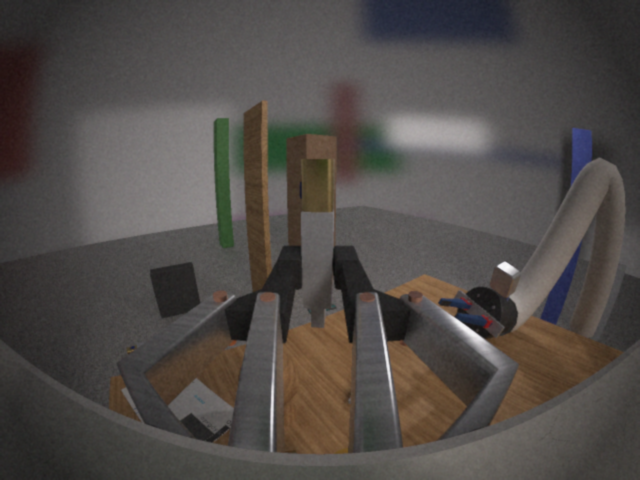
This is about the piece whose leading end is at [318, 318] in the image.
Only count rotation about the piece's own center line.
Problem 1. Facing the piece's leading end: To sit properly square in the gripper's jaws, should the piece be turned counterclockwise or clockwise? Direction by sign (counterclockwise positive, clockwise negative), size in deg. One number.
-5
